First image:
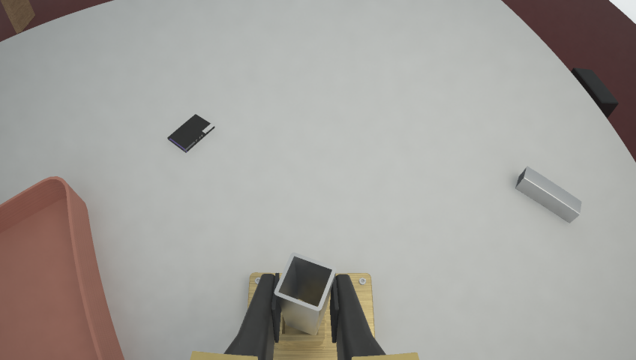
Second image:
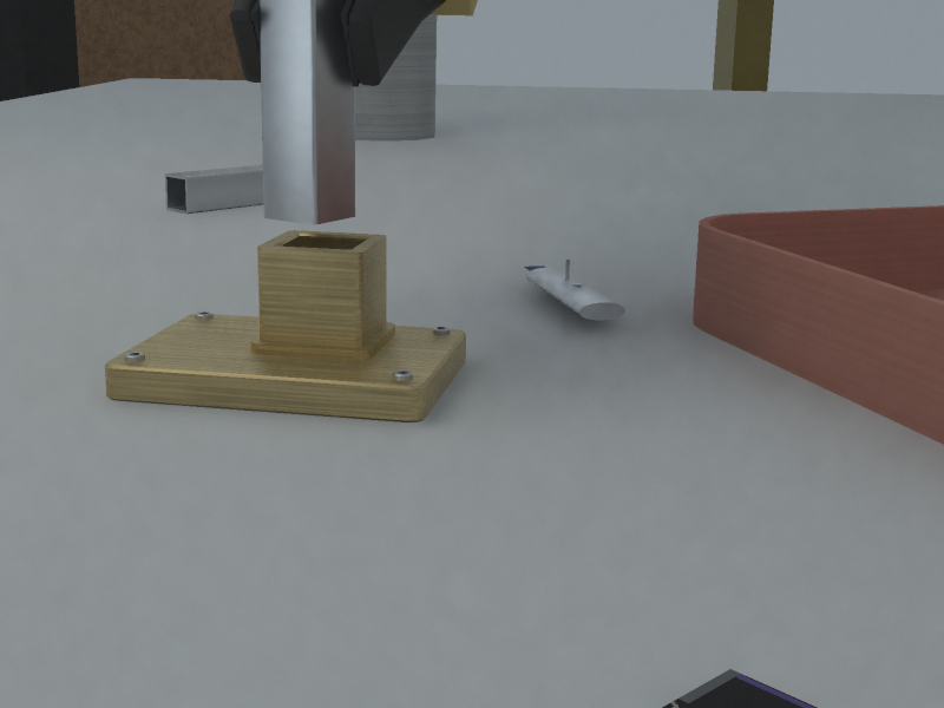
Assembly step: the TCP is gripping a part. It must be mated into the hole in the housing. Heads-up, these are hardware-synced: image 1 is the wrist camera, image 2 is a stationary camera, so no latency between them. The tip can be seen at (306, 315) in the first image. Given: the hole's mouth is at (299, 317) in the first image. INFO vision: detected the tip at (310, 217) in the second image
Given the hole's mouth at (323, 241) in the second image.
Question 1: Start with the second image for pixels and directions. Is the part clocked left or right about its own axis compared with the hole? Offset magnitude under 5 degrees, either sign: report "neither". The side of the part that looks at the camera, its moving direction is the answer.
left
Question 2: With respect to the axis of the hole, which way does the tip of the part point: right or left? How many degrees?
0 degrees
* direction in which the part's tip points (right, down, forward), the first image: [-0.03, 0.56, 0.83]
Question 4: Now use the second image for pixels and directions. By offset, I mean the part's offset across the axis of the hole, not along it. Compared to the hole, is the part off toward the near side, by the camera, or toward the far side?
Toward the far side, 1 mm.
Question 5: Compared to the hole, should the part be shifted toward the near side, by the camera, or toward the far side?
Toward the near side, 1 mm.
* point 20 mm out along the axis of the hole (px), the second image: (322, 150)
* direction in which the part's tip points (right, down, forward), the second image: [-0.02, 0.97, 0.26]
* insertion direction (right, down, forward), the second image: [-0.02, 0.97, 0.26]
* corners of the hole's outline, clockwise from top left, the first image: (282, 300), (316, 300), (317, 333), (282, 333)
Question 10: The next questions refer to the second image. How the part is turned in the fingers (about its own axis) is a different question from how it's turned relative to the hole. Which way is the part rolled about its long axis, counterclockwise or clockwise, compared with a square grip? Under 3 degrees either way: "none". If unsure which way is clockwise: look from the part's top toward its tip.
clockwise
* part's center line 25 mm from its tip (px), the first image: (306, 304)
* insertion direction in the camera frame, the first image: [-0.03, 0.56, 0.83]
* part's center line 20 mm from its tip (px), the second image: (308, 126)
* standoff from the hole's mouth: 5 mm
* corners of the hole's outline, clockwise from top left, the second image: (276, 245), (299, 233), (368, 236), (349, 249)
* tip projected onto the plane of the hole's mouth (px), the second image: (310, 240)
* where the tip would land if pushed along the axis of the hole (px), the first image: (306, 317)
